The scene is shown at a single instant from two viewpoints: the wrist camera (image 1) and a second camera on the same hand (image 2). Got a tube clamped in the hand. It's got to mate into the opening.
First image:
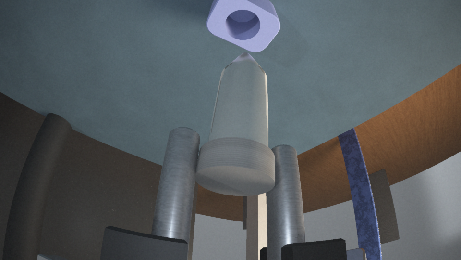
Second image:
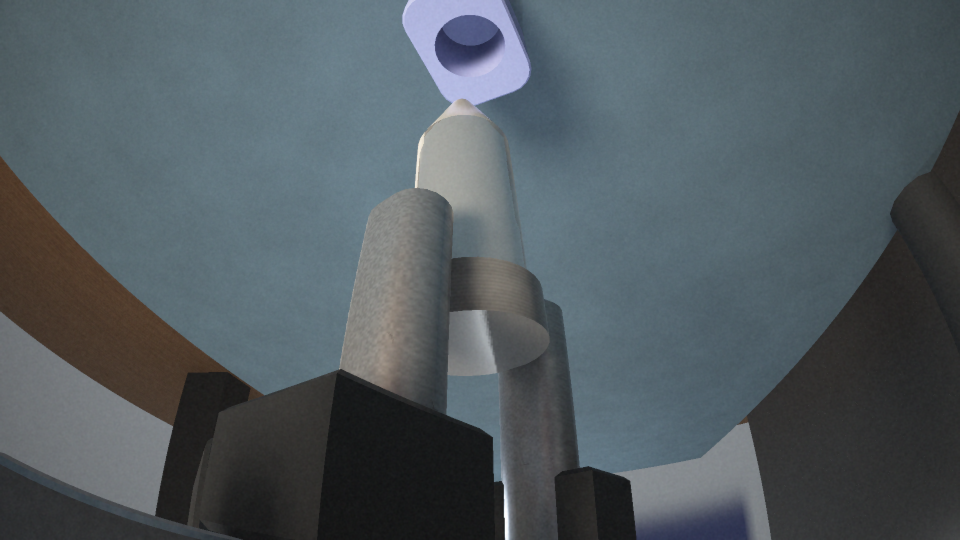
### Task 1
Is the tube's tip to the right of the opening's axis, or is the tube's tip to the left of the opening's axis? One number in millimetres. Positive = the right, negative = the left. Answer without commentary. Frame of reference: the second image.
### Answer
-1.9
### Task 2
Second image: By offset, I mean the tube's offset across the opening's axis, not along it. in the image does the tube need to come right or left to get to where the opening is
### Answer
right
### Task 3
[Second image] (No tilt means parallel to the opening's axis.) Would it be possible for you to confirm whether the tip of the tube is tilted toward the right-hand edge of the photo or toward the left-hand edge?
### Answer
It is tilted toward the left-hand edge.
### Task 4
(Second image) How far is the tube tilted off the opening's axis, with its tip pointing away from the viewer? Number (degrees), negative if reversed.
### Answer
-3
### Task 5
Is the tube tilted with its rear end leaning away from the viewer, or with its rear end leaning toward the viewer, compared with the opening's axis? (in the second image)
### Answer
away
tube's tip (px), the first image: (245, 56)
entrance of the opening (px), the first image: (242, 25)
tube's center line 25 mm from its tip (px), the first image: (243, 86)
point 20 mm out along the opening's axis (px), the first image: (243, 38)
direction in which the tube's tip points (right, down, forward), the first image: [0.10, -0.81, 0.58]
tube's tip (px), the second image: (461, 106)
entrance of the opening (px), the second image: (469, 46)
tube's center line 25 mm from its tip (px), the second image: (463, 163)
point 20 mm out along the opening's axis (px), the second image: (469, 69)
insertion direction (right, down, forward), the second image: [-0.01, -0.79, 0.61]
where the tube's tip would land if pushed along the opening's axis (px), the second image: (464, 48)
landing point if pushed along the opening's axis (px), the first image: (244, 23)
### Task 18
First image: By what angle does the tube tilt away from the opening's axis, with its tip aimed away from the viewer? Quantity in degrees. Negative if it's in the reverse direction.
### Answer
1
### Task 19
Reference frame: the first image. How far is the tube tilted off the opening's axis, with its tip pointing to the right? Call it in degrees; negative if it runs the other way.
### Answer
4
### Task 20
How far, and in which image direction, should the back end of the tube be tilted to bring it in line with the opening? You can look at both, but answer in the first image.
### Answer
4° to the right
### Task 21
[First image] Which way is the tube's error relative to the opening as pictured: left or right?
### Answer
Right
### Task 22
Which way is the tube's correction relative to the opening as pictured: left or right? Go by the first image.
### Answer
Left
